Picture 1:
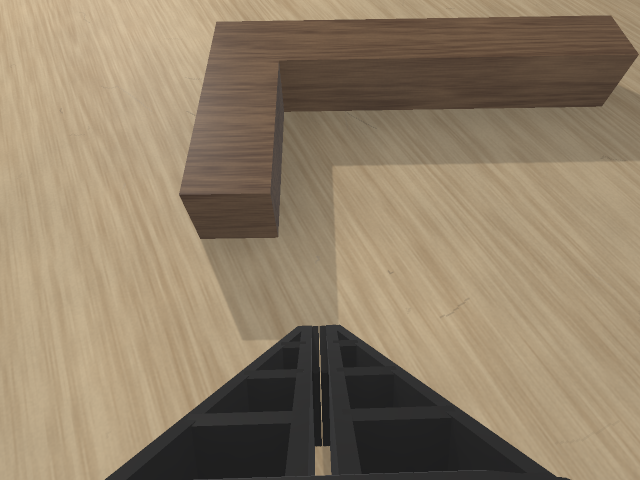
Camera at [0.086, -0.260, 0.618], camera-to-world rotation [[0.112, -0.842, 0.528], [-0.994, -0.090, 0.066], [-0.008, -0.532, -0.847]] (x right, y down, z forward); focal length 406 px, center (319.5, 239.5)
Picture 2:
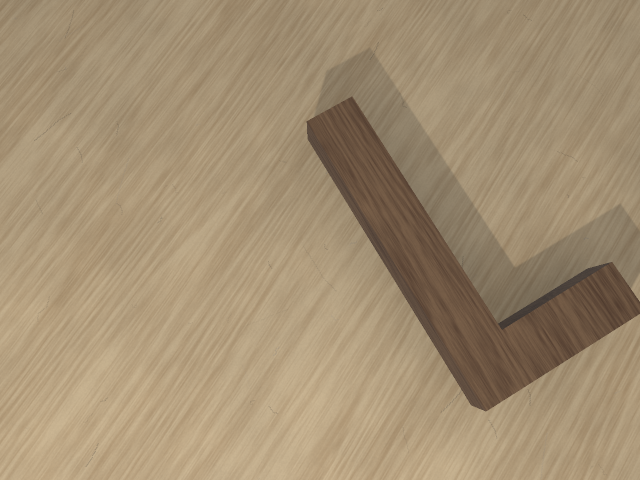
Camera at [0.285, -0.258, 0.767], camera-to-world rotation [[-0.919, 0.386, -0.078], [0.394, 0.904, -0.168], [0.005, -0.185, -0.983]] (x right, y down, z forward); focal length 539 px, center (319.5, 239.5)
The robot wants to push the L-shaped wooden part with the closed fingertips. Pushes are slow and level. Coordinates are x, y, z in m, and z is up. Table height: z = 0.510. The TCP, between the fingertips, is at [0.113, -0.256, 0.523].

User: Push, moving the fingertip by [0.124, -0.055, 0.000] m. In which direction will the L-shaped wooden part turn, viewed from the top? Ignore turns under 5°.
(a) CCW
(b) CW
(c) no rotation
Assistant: a

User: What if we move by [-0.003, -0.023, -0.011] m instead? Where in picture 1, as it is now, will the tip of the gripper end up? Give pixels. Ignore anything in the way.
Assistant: [410, 392]

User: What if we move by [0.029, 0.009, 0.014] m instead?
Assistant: [295, 221]

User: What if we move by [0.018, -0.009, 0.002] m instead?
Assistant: [362, 290]
